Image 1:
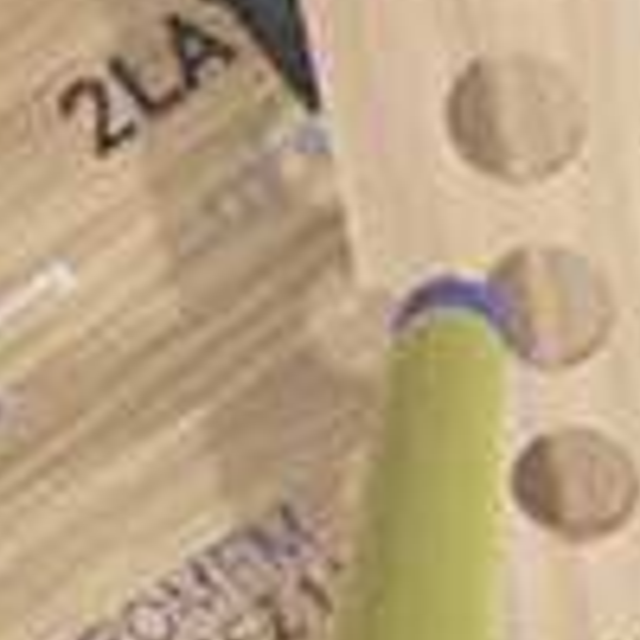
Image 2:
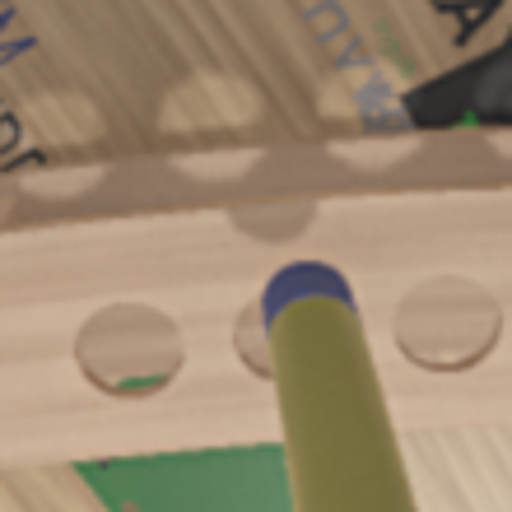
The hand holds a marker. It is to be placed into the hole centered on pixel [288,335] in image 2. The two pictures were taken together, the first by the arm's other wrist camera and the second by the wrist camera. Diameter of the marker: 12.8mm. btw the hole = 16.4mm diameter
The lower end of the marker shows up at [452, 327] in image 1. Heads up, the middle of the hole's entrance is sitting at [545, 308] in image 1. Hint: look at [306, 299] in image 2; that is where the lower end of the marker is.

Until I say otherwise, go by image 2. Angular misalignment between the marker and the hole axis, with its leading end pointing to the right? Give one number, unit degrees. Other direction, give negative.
-3

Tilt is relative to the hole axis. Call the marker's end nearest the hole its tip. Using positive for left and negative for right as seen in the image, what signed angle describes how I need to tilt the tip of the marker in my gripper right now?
-3°

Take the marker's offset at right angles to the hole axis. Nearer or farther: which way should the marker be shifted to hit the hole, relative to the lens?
Farther

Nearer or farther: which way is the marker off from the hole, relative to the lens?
Nearer
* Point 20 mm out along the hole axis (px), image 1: [547, 366]
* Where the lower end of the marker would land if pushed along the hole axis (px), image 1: [454, 296]
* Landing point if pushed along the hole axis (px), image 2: [303, 270]

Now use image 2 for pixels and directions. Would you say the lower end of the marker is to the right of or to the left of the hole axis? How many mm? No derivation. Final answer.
3.1 mm right

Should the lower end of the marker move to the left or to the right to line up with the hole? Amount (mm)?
3.1 mm left
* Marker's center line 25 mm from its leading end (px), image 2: [324, 376]
